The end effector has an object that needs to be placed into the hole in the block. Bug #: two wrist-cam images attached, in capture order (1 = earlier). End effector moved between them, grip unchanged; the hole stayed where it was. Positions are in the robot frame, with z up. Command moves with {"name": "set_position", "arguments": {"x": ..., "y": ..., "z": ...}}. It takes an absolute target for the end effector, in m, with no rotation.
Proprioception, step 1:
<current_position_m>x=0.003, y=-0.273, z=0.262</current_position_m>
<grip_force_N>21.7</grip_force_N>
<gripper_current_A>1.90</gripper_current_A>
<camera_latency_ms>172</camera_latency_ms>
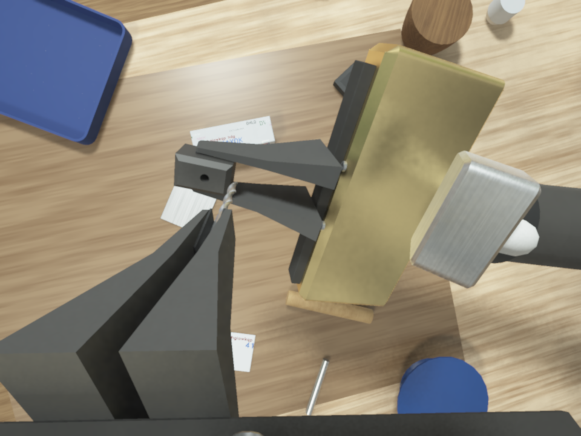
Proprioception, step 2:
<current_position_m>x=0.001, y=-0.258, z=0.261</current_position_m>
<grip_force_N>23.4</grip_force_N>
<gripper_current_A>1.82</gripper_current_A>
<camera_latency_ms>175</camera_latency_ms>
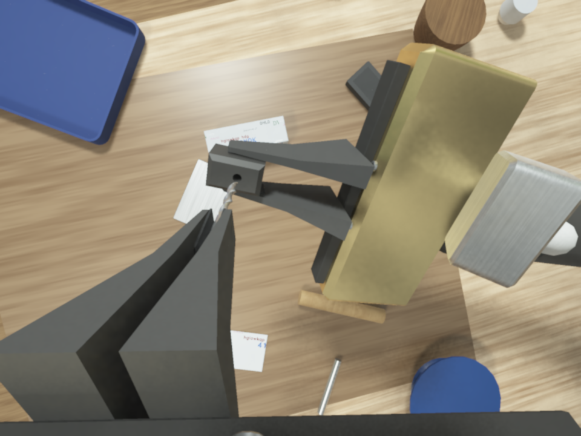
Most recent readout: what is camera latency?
175 ms
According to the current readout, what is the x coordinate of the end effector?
0.001 m
